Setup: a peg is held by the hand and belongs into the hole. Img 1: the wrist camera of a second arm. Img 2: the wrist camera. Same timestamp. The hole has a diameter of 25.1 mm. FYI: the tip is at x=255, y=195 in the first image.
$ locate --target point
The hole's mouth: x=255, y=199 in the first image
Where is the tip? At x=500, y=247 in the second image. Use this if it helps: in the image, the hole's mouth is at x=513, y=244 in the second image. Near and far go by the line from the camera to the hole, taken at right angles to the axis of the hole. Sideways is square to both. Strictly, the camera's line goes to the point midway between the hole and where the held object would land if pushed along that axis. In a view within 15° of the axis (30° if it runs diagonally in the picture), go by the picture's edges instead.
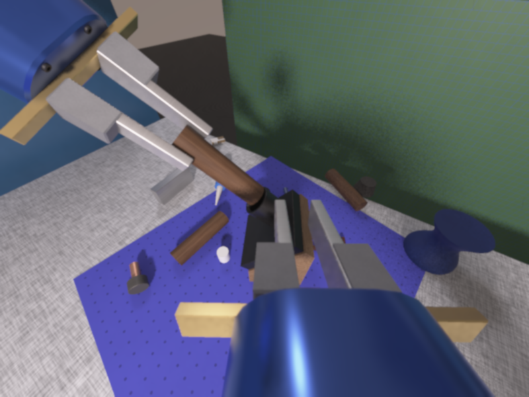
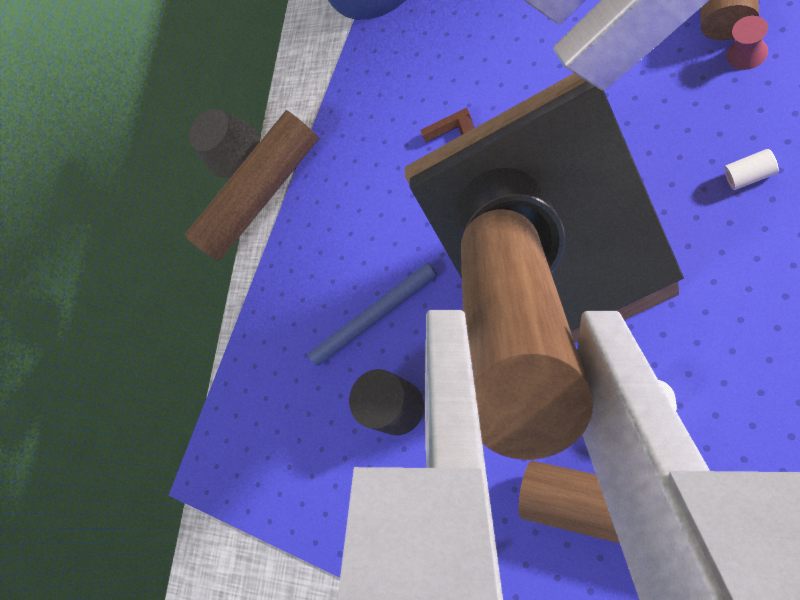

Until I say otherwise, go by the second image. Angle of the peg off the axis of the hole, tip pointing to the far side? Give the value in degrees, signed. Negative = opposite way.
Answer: 1.0
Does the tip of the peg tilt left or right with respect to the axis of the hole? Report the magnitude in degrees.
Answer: 2.5 degrees right
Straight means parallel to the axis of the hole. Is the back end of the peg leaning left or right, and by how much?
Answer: Left, 2.5°
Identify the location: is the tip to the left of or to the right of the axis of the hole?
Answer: left
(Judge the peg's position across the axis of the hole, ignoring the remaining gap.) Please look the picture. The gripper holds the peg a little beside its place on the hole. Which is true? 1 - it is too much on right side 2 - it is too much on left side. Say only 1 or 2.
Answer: 2
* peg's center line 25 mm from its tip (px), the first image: x=238, y=181
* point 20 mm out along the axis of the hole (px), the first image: x=241, y=190
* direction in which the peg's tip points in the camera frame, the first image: [0.69, 0.53, 0.49]
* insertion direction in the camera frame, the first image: [0.71, 0.49, 0.51]
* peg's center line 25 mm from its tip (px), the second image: x=505, y=277
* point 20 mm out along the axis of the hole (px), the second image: x=522, y=267
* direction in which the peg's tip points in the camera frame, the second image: [0.07, -0.42, 0.90]
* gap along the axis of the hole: 2 mm
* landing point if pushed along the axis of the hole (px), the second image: x=499, y=244
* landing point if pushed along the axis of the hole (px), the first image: x=257, y=196
